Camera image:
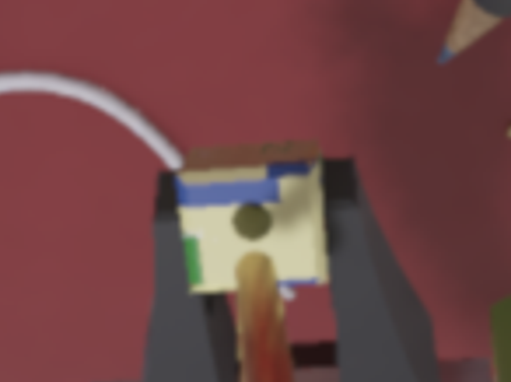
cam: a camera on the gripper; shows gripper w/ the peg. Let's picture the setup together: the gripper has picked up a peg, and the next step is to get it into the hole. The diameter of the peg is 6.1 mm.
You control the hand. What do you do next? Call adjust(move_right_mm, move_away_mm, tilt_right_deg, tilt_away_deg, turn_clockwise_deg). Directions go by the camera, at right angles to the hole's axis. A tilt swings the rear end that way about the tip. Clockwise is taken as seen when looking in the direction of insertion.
adjust(-2.1, -3.8, -7, -2, 0)

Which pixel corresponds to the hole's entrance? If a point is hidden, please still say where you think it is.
(252,221)

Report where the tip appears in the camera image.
(255,270)

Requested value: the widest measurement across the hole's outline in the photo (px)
41 px

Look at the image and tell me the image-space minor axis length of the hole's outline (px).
39 px

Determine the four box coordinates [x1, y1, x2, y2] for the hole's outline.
[231, 201, 272, 241]

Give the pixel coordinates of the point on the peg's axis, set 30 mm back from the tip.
(266,365)

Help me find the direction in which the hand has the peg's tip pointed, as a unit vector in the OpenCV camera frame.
[-0.11, -0.42, 0.90]

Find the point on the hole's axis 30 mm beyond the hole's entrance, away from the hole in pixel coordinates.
(235,285)

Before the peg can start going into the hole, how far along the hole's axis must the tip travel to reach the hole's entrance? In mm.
11 mm

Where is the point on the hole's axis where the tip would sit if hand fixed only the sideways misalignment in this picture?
(246,242)

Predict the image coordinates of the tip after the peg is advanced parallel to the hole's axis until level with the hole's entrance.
(260,247)

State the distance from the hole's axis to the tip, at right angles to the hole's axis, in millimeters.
4 mm
